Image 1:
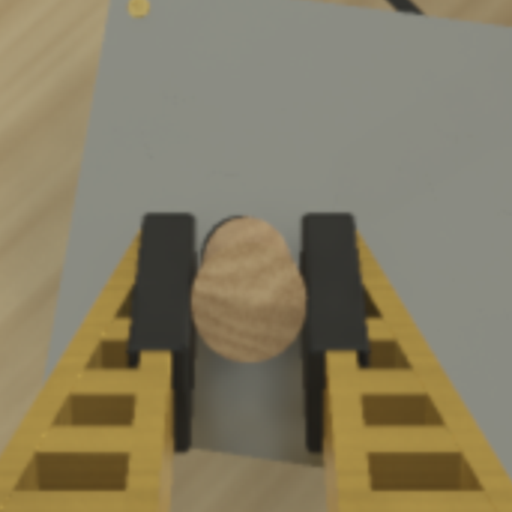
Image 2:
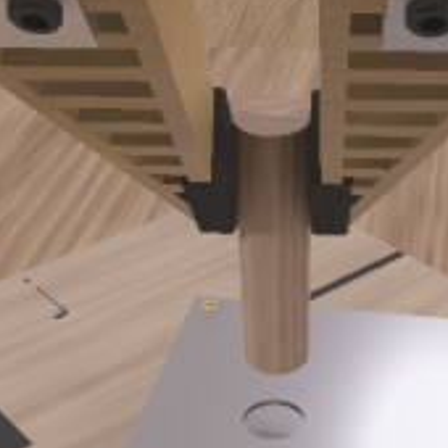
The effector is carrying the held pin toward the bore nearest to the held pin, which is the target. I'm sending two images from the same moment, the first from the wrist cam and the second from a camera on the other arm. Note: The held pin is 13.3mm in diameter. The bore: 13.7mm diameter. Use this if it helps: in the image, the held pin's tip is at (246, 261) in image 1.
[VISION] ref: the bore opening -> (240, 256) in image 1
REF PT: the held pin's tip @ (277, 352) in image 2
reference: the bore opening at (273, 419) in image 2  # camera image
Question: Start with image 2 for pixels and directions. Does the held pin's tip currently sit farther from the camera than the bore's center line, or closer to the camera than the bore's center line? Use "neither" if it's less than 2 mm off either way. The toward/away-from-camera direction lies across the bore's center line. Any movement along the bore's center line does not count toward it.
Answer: neither
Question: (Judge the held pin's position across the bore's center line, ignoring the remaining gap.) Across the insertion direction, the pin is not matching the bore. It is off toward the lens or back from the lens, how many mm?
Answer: Toward the lens, 1.5 mm.
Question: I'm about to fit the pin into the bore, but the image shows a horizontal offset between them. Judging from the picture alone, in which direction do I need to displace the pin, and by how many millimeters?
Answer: Left, 1.0 mm.
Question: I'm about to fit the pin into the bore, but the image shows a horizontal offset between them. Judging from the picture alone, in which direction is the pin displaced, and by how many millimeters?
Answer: Right, 1.0 mm.
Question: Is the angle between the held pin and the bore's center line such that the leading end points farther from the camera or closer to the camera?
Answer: Farther
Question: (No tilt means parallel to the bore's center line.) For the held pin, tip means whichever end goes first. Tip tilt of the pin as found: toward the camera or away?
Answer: As found, the tip is tilted 7° away from the camera.
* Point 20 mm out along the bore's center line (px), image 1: (239, 251)
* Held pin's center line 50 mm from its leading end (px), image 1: (248, 298)
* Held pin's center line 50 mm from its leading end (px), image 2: (272, 133)
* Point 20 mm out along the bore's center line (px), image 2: (271, 345)
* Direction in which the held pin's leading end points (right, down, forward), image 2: [0.01, 0.66, 0.75]
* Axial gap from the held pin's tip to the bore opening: 19.2 mm
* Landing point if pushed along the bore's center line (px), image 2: (278, 423)
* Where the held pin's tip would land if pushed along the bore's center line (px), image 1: (247, 265)
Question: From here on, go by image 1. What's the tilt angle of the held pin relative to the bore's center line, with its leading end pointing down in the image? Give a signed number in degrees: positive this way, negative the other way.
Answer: -7
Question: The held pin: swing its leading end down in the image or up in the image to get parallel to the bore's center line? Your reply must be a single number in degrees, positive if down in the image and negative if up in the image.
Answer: 7
